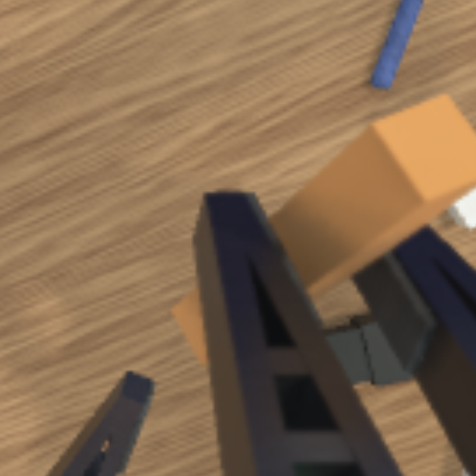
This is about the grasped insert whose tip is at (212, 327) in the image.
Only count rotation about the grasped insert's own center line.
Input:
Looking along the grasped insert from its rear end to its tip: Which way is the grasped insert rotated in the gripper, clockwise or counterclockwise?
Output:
Counterclockwise

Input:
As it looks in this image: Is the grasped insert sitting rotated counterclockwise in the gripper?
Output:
Yes
